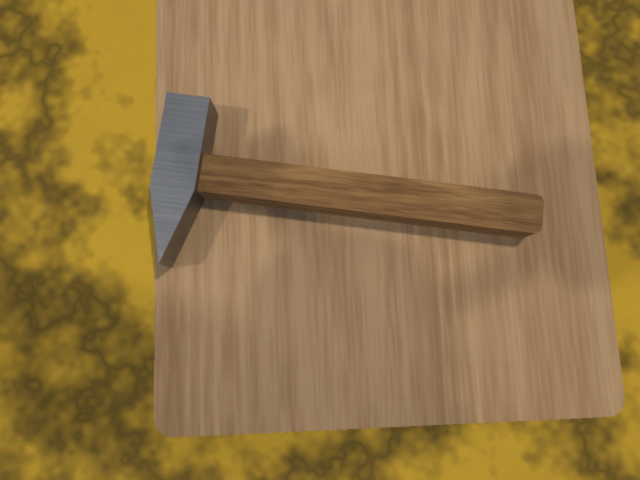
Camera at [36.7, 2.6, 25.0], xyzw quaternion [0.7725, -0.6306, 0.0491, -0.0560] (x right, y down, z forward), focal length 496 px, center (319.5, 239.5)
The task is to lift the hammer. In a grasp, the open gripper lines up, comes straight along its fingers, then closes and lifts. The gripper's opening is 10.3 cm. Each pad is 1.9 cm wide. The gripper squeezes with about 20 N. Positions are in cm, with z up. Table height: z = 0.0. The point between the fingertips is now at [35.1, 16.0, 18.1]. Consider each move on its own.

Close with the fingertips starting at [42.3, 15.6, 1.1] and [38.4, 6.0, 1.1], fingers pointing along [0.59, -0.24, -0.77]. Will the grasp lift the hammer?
Yes

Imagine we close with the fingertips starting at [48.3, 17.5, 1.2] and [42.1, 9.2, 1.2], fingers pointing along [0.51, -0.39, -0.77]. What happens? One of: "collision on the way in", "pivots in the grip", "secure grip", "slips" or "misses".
collision on the way in

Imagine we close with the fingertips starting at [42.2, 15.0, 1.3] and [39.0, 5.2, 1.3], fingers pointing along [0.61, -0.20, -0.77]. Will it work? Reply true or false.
true

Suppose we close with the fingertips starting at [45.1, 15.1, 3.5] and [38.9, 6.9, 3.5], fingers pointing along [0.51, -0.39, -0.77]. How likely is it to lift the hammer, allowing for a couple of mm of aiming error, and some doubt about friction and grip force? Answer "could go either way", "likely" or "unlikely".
unlikely

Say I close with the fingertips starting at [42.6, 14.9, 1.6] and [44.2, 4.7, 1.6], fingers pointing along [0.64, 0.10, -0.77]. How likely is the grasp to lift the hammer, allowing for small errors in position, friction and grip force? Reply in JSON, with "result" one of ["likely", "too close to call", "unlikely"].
{"result": "unlikely"}

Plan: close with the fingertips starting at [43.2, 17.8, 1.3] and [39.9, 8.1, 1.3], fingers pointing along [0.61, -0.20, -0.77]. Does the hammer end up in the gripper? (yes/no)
yes
